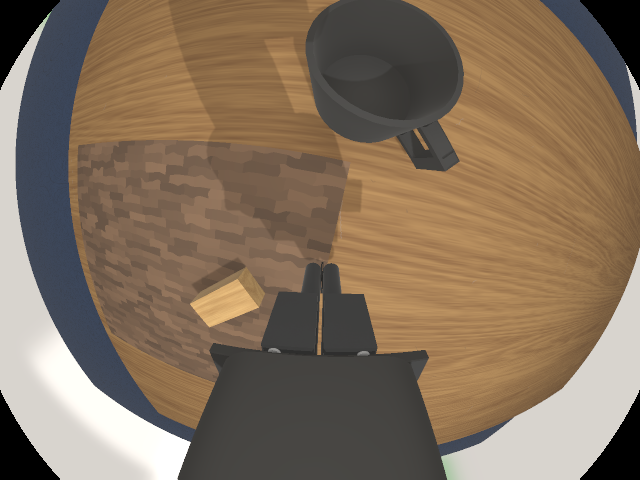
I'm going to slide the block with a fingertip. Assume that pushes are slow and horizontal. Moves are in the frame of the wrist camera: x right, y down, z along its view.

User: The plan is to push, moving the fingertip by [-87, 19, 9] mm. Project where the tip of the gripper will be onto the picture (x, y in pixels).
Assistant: [225, 288]

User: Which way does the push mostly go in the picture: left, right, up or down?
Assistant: left

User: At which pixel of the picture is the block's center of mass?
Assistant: [226, 299]

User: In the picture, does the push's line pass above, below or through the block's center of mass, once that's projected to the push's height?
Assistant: Above it

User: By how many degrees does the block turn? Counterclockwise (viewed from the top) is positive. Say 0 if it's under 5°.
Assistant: 22

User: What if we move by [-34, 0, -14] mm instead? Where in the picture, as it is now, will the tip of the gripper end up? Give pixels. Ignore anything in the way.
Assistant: [275, 273]
